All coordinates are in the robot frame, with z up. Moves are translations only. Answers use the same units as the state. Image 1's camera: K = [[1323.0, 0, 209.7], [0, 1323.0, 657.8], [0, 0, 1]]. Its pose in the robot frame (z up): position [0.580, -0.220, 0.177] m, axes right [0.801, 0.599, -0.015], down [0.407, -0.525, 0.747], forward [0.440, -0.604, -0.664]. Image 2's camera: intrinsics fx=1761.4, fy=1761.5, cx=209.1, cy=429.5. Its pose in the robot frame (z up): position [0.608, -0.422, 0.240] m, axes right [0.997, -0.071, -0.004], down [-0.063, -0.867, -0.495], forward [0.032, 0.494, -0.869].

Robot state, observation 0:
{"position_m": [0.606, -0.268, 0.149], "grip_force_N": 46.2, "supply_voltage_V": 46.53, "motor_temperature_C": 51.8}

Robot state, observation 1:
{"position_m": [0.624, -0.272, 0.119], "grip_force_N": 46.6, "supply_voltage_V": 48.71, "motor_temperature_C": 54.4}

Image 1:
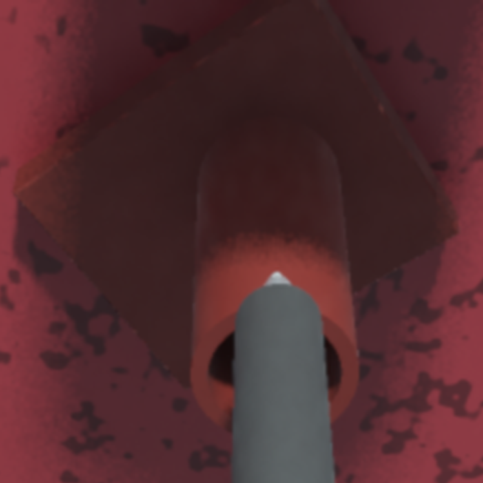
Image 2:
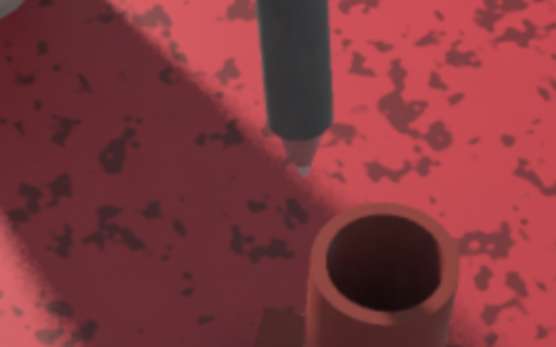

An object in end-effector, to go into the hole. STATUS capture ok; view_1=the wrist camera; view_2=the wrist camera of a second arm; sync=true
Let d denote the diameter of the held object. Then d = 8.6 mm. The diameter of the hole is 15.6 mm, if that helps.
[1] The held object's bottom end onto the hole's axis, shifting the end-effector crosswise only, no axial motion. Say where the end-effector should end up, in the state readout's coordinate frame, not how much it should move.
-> [0.634, -0.284, 0.119]
